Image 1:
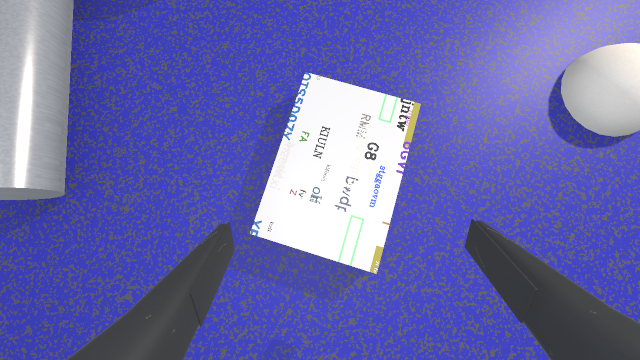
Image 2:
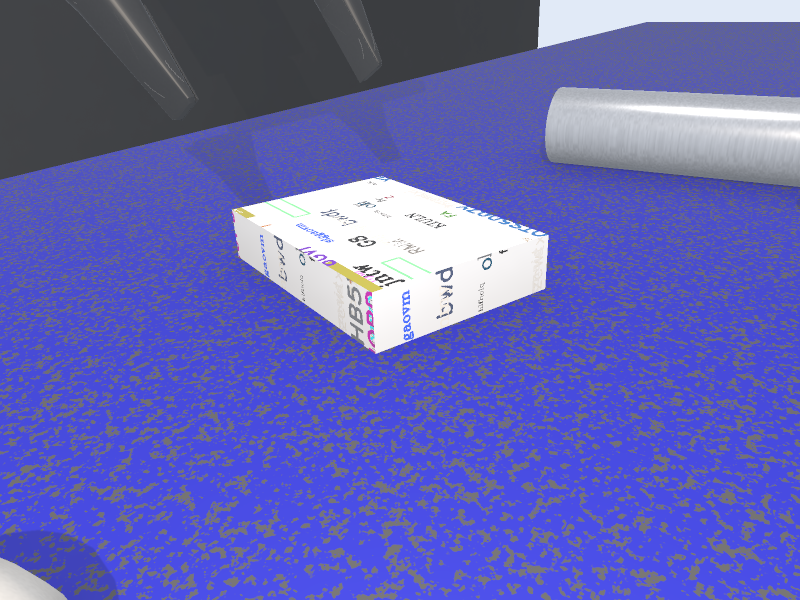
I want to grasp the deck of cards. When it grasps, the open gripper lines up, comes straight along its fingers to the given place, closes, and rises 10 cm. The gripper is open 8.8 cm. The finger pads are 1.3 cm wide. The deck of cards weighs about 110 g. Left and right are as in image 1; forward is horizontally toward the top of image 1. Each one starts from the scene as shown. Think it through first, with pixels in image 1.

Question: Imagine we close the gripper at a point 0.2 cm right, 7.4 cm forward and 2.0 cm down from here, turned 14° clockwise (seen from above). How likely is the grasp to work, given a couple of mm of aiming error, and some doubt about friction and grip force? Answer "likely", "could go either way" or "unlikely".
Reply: Open fingertips: (261, 63) and (436, 99)
Their height above the table: 4.3 cm
Way in: clear.
Between the pads: nothing. They close 2.4 cm short of it.
Answer: unlikely

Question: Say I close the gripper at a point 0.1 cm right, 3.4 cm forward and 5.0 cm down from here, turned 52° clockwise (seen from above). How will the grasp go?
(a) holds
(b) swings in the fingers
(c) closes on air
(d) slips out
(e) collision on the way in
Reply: Open fingertips: (295, 116) and (392, 232)
Their height above the table: 1.3 cm
Way in: a finger hits the deck of cards at (378, 248).
Answer: e

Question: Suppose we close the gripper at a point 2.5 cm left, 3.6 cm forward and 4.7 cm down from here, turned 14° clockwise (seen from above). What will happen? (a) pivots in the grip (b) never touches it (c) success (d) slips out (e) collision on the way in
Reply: Open fingertips: (222, 151) and (372, 184)
Their height above the table: 1.6 cm
Way in: a finger hits the deck of cards at (371, 202).
Answer: e

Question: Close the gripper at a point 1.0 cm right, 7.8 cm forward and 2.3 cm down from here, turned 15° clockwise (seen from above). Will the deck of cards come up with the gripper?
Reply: Open fingertips: (278, 57) and (447, 95)
Their height above the table: 3.9 cm
Way in: clear.
Between the pads: nothing. They close 2.0 cm short of it.
Answer: No.
